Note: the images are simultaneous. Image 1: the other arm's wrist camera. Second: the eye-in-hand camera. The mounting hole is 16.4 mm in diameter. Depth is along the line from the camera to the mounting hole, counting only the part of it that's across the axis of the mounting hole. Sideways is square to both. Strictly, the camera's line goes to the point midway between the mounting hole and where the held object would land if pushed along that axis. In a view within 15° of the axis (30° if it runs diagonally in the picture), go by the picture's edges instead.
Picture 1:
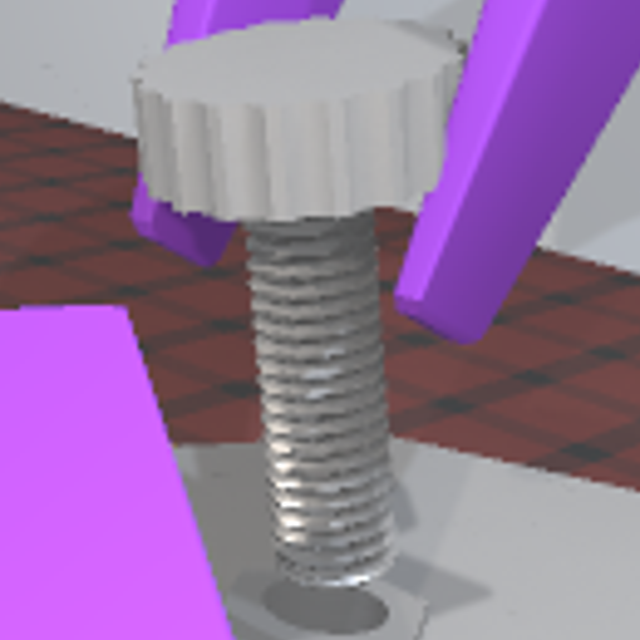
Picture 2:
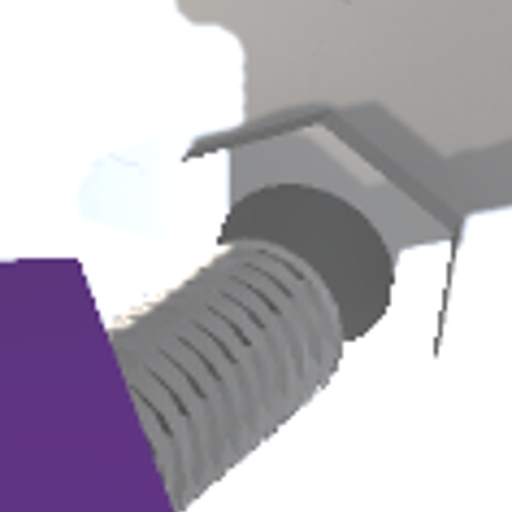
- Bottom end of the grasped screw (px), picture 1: (335, 559)
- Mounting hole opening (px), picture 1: (325, 605)
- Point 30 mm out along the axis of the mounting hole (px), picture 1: (351, 388)
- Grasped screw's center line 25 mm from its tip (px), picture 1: (321, 382)
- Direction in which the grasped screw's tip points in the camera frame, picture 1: [0.12, 0.92, 0.36]
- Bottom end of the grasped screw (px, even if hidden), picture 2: (267, 319)
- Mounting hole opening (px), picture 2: (303, 267)
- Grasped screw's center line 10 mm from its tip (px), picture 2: (204, 368)
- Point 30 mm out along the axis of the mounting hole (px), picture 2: (173, 463)
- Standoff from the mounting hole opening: 7.1 mm
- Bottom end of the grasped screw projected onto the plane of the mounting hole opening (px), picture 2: (295, 277)
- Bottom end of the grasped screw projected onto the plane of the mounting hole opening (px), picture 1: (329, 609)
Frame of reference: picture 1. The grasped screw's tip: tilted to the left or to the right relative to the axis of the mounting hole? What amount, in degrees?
10 degrees right
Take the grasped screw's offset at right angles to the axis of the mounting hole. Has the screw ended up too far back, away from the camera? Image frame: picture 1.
No
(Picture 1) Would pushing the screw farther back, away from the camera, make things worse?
No
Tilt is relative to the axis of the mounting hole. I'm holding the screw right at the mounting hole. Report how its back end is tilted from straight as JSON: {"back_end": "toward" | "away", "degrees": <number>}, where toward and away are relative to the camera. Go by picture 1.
{"back_end": "toward", "degrees": 7}
